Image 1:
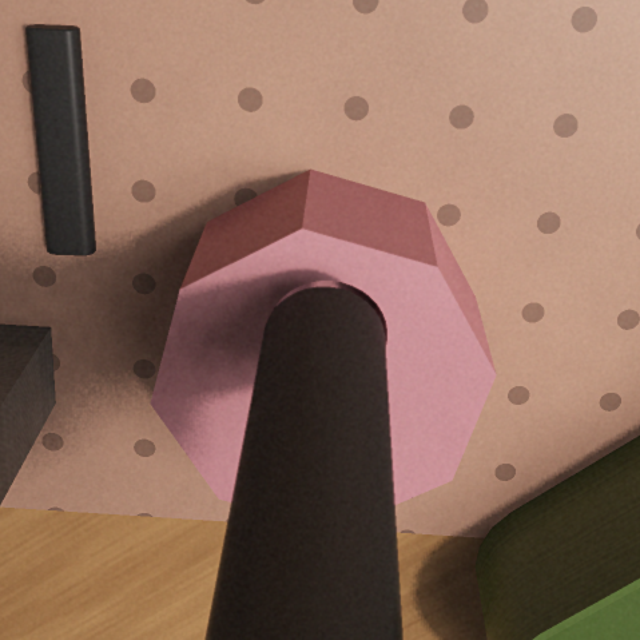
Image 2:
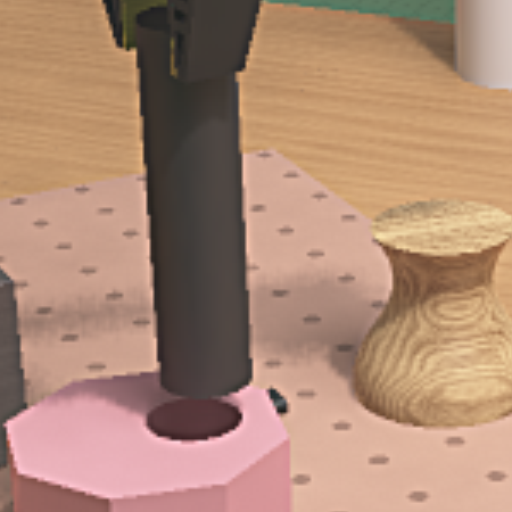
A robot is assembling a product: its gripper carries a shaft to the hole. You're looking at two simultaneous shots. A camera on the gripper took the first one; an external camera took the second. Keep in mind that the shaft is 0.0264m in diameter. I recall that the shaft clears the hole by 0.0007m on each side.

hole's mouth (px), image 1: (327, 335)
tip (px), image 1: (324, 341)
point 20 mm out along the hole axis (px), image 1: (324, 381)
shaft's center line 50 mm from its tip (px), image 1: (314, 486)
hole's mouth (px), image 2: (193, 419)
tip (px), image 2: (205, 378)
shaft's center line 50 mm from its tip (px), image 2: (196, 213)
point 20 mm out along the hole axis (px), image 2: (189, 355)
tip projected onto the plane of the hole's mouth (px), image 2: (208, 414)
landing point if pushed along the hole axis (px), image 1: (325, 316)

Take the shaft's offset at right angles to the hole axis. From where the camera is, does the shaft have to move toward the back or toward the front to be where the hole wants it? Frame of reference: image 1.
back

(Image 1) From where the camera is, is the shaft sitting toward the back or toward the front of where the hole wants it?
front

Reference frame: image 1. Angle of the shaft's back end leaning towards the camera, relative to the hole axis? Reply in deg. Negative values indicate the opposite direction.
0
